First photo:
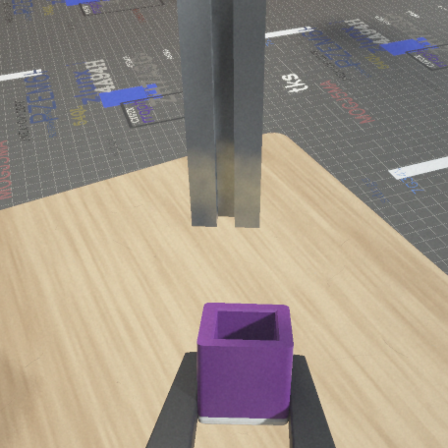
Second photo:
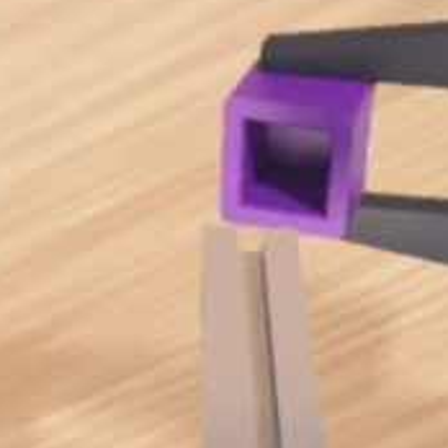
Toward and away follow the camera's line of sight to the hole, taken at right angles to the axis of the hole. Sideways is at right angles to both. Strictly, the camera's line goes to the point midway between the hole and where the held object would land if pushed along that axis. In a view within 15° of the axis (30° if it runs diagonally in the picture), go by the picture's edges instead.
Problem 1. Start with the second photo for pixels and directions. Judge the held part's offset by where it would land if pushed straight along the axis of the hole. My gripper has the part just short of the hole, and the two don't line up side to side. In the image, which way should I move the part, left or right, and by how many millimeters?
Left, 2.9 mm
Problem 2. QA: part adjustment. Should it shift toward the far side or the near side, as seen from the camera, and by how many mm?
Near side, 4.3 mm
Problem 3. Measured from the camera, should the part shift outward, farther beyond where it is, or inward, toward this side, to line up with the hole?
Inward
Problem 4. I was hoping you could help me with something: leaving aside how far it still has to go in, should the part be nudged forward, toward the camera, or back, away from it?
forward
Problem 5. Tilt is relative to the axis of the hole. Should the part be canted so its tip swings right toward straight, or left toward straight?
Right
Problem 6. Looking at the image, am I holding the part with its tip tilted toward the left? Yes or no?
Yes
